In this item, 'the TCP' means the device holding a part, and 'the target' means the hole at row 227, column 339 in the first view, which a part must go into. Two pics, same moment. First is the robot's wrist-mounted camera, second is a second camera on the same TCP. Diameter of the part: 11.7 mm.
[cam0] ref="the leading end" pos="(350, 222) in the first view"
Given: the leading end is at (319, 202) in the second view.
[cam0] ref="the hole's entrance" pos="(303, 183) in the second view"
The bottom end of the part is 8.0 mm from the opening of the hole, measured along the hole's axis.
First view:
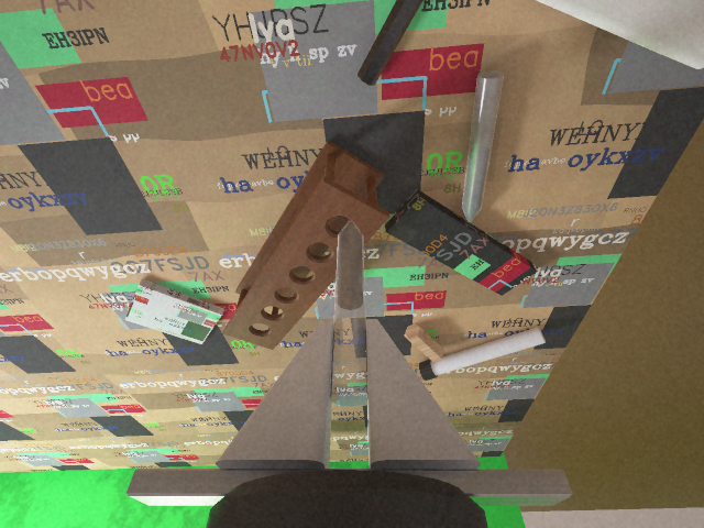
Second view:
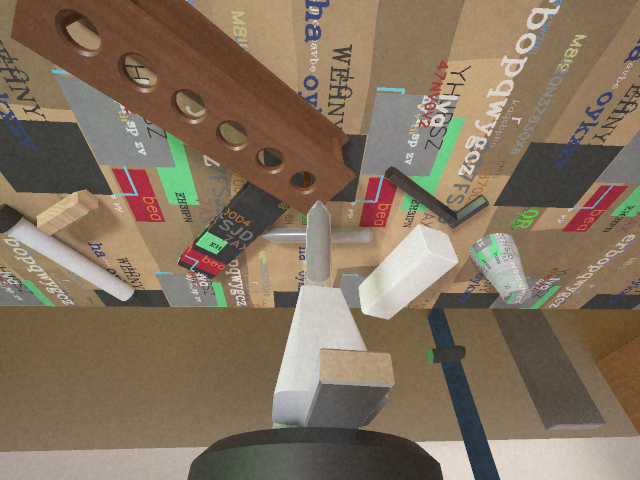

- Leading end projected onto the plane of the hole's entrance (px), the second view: (318, 193)
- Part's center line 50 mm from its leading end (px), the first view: (349, 307)
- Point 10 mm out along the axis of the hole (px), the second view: (303, 195)
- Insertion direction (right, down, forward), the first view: [0.00, -0.69, 0.72]

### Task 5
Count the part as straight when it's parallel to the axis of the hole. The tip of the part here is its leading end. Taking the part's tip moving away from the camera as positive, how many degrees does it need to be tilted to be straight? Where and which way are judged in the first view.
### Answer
2°

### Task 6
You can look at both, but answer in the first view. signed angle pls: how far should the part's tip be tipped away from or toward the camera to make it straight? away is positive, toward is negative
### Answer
+2°

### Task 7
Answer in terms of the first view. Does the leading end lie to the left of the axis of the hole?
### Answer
No

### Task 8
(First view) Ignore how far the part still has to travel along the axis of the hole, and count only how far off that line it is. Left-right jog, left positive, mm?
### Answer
5.4 mm
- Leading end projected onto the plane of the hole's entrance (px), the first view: (350, 212)
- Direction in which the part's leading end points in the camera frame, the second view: [0.00, -0.72, 0.69]
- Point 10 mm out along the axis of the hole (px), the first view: (339, 239)

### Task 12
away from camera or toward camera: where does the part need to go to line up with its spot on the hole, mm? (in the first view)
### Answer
away from camera, 8.9 mm
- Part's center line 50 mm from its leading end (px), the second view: (318, 279)

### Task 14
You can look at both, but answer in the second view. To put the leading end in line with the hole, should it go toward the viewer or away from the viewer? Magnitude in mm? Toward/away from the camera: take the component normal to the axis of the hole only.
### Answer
Toward, 6.8 mm

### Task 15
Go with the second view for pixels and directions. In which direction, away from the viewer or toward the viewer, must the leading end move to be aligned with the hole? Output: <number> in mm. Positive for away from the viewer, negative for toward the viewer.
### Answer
-6.8
